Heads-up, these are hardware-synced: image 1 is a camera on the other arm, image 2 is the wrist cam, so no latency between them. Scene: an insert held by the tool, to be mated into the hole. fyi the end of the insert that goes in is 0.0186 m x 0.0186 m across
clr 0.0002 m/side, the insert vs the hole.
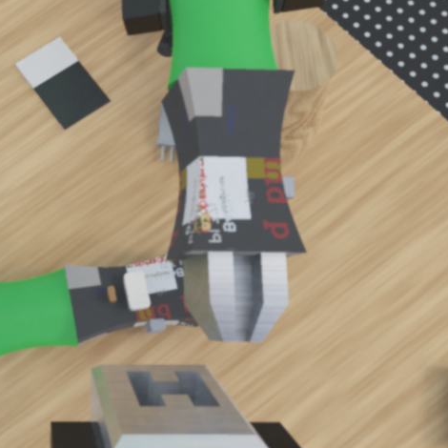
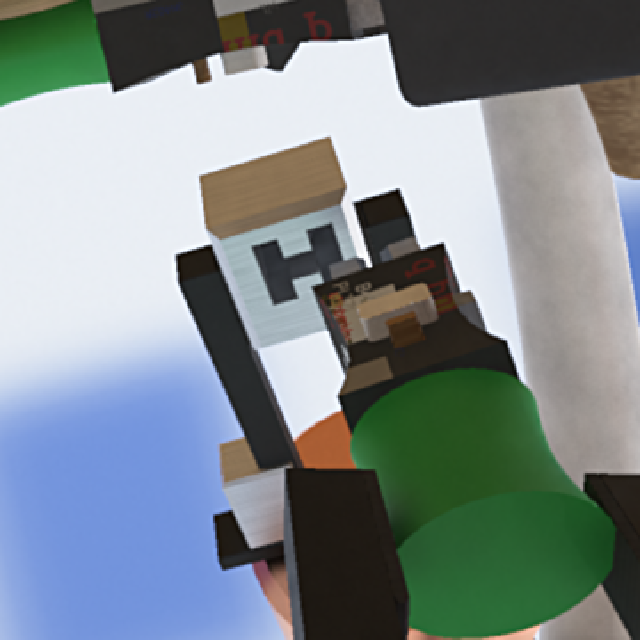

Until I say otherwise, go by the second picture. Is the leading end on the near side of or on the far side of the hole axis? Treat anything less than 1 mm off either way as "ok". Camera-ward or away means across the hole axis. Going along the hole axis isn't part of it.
near side
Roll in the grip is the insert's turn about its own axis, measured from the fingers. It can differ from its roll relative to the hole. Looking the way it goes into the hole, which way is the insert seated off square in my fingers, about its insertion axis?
Counterclockwise
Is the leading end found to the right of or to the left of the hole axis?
right
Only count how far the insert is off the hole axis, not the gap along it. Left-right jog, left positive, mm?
16 mm
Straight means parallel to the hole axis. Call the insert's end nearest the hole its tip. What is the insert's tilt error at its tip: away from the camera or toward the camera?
The tip is off by 20° away from the camera.
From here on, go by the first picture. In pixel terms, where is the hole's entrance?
(170, 387)
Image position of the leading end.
(234, 341)
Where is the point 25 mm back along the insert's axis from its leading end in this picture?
(230, 241)
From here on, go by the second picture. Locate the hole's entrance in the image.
(302, 265)
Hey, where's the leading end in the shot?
(379, 275)
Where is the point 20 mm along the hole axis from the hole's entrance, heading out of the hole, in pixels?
(317, 326)
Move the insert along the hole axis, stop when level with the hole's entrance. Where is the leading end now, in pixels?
(367, 241)
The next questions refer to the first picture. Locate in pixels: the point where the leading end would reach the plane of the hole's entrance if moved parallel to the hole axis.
(231, 385)
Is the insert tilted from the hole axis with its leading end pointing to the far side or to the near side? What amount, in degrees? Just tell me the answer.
20° to the near side
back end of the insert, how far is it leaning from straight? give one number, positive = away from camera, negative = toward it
+20°
